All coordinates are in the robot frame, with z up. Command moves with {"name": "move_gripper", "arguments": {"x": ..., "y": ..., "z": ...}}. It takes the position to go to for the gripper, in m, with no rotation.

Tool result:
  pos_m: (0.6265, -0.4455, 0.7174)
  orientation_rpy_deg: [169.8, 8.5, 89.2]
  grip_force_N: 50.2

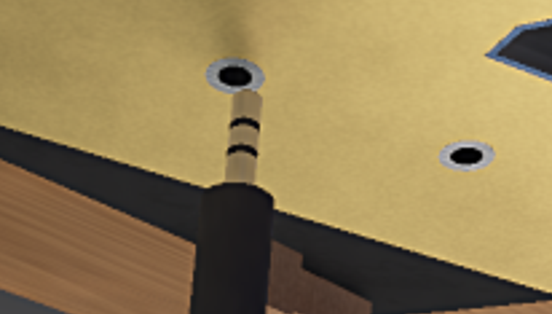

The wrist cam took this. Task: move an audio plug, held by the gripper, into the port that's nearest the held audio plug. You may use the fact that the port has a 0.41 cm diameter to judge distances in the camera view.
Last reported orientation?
[169.8, 8.5, 89.2]
